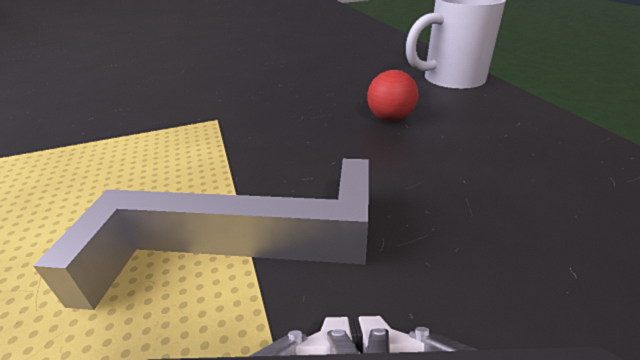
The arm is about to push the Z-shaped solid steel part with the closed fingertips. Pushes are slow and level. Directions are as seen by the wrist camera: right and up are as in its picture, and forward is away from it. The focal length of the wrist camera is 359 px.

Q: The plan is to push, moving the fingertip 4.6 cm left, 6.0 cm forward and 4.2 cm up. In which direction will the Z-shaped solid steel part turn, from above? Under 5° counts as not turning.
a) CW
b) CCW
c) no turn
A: b

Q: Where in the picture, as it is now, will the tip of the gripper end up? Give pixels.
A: (265, 220)

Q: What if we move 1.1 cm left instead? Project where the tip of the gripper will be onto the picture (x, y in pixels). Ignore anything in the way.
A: (328, 337)

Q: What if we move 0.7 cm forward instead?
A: (352, 330)
